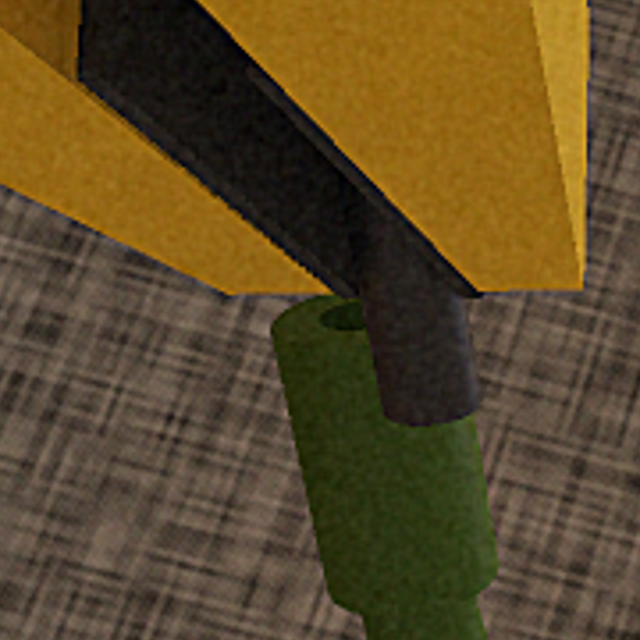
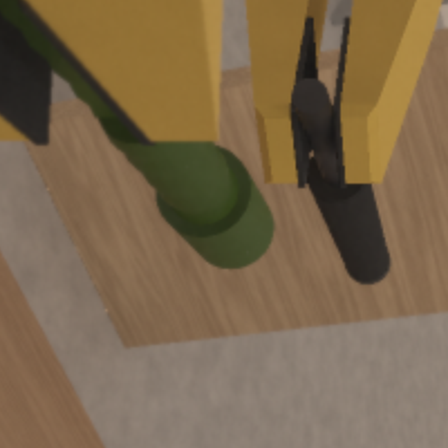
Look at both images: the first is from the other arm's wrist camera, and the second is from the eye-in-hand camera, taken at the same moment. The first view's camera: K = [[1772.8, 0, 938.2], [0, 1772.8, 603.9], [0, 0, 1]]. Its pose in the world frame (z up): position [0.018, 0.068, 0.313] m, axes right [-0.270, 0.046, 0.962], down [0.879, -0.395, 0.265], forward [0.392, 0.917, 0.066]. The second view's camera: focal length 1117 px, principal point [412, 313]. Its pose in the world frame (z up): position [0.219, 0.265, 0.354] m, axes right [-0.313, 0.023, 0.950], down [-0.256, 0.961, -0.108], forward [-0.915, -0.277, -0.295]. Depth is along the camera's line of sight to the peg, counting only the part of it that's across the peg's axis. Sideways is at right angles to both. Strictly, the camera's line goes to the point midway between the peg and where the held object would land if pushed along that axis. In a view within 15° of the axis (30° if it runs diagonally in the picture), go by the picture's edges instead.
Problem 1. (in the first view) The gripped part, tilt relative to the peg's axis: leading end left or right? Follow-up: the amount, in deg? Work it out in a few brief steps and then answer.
Leading end at [363, 314]
20 mm back along its center line: [408, 544]
If it were straight, that would be at [408, 542]
The difference has a component of 0.6 px left
At about 12.6 px/mm, that's 0.6 / 12.6 = 0.0 mm
Its back end leans asin(0.0 / 20) = 0° that way
So: 0°
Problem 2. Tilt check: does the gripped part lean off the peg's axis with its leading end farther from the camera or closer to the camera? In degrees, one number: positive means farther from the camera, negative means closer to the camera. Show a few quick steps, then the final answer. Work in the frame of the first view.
Leading end at [363, 314]
20 mm back along its center line: [408, 544]
If it were straight, that would be at [408, 542]
The difference has a component of 1.8 px closer to the camera
At about 5.54 px/mm, that's 1.8 / 5.54 = 0.3 mm
Its back end leans asin(0.3 / 20) = 1° that way, so its leading end points farther from the camera
So: +1
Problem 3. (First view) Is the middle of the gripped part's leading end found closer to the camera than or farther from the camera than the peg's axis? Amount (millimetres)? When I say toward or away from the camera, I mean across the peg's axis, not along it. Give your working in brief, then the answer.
The first view: leading end at [363, 314], peg at [433, 405]
The second view: leading end at [232, 228], peg at [309, 95]
Let g be the gap along the axis, d the offset away from the first view's camera, and s the offset to the right in the first view
s ≈ -3.5 mm
In the first view it looks -7.6 mm out along the axis: 0.92 g - 0.39 d - 0.01 s = -7.6
In the second view it looks -19.2 mm across the axis (right is positive): -0.63 d + 0.78 s = -19.2
Solving: g = 2.8 mm, d = 26.1 mm
So: 26.1 mm farther
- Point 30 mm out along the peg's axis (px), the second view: [285, 24]
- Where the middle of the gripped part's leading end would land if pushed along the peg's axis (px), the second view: [235, 232]
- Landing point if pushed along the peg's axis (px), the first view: [356, 277]
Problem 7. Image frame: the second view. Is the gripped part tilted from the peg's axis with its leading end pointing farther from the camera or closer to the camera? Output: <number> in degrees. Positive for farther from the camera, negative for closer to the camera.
-1
